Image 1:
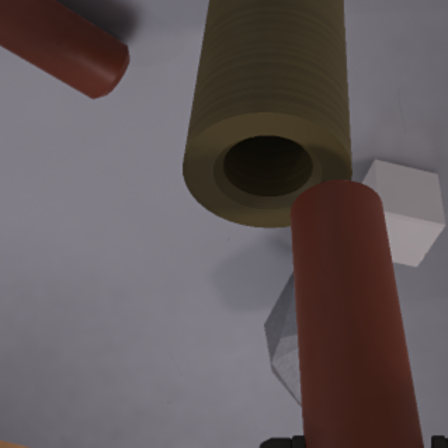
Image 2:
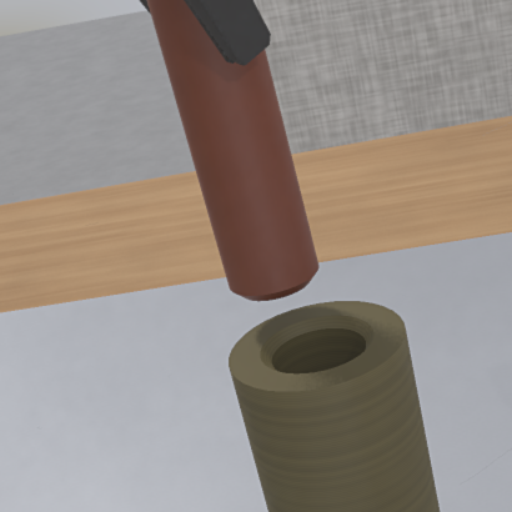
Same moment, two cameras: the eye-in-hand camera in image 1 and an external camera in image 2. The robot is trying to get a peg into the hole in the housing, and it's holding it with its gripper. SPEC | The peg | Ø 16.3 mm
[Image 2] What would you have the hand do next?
Tilt the peg's rear end 4° toward the viewer, pivoting on its tip. Shift the peg 4.5 mm to the right and 11.5 mm toward the viewer. Then slide it straight in.
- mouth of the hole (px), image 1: [267, 173]
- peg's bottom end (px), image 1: [335, 202]
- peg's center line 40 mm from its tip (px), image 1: [361, 423]
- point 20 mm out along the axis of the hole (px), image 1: [262, 264]
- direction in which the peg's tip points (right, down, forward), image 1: [-0.09, -0.62, 0.78]
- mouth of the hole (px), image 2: [316, 343]
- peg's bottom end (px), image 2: [276, 286]
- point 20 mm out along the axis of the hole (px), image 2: [292, 238]
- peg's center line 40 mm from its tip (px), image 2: [217, 65]
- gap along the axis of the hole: 7.0 mm
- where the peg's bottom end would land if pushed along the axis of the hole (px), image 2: [285, 320]
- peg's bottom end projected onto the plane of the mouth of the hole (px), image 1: [334, 173]
